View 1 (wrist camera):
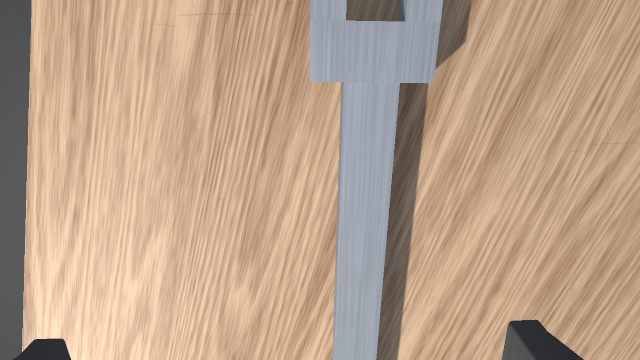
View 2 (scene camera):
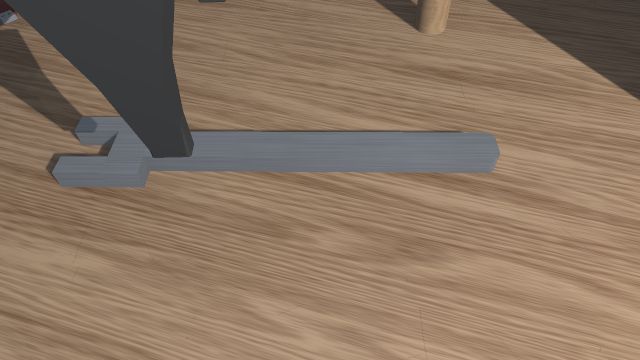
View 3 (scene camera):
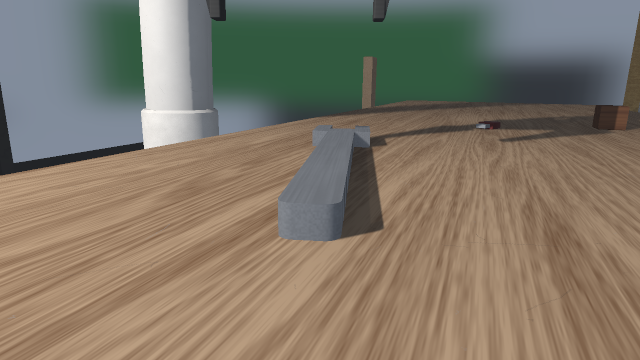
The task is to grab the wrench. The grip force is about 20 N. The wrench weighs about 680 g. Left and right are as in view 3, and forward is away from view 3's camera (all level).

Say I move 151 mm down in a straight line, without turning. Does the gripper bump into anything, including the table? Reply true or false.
true
